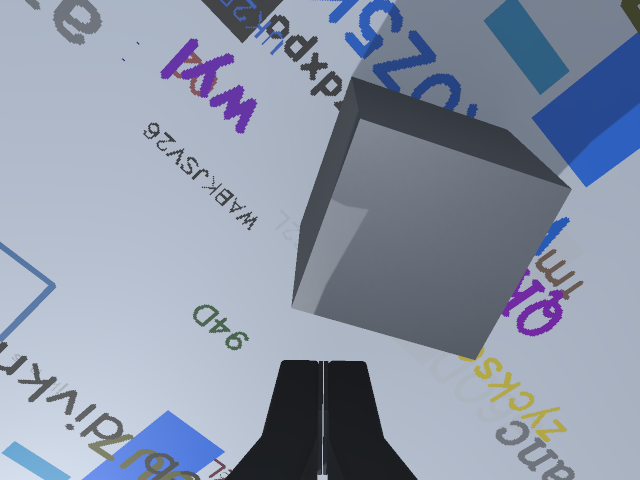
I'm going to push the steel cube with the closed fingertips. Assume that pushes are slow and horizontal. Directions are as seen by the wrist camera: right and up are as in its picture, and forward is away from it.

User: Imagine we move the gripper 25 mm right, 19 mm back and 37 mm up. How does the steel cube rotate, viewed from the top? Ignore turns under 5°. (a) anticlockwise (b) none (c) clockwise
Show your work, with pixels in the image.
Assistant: The push goes from (323, 391) to (456, 224).
In the image, it goes mostly up.
The center of mass is at (409, 210). Projected to the push's height, it's at (407, 202).
The push's line passes right of the center of mass.
Pushing up, right of the center of mass, turns it counterclockwise.
Answer: a
